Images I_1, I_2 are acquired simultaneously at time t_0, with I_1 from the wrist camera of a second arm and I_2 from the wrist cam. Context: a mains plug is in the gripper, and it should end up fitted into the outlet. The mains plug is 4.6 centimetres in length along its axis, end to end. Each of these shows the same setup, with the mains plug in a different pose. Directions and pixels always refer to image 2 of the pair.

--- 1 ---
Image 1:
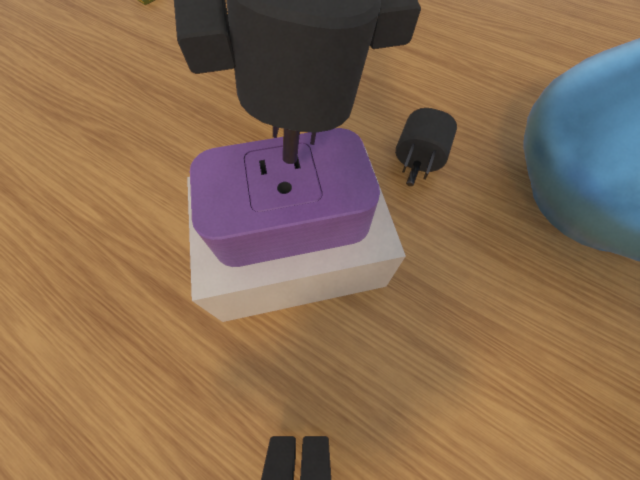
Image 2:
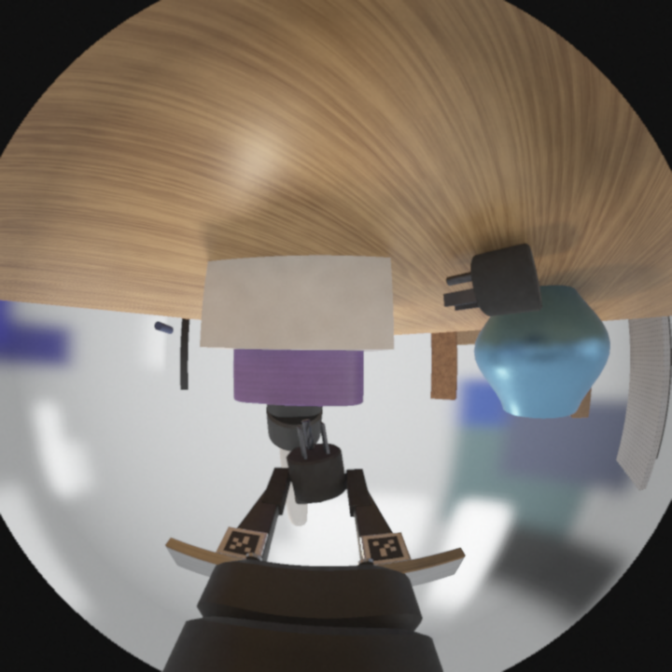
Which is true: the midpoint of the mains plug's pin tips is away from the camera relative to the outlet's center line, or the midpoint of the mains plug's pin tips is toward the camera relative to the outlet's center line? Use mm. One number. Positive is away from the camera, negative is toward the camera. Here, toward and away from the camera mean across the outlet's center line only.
-0.7
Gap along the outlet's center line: 13.5 mm

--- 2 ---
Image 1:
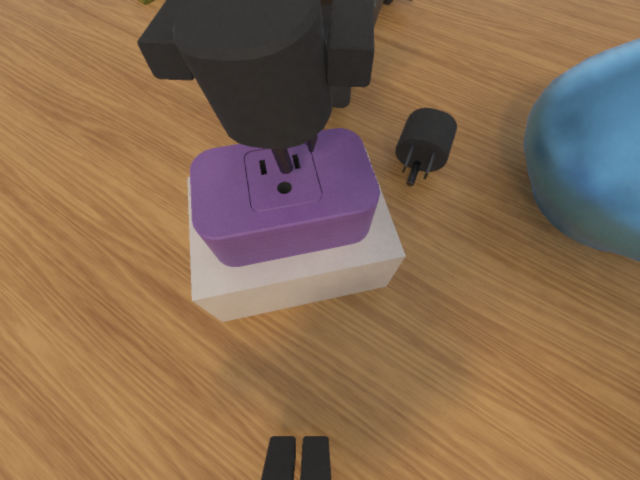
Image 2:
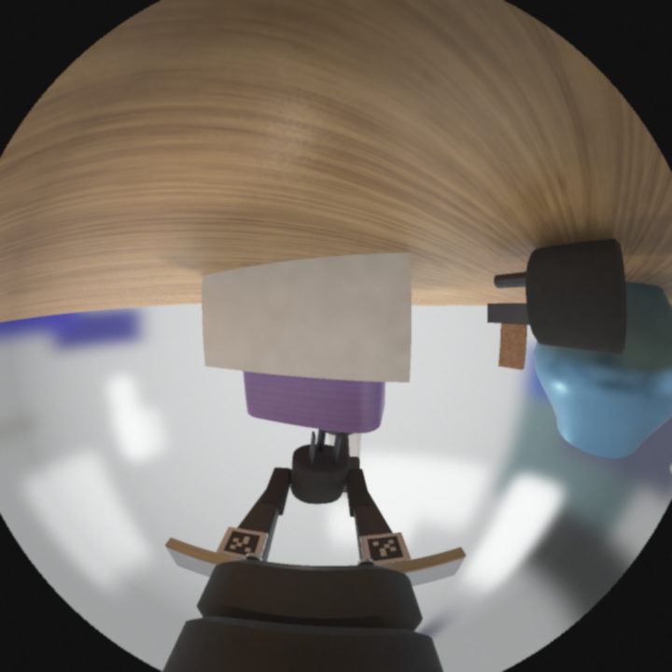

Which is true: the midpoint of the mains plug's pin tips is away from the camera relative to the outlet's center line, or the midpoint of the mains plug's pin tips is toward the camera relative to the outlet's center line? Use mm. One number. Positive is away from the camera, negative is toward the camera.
-0.9

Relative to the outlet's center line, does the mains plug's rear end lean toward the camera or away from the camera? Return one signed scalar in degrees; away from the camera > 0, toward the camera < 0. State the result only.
3
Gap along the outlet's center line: 10.3 mm
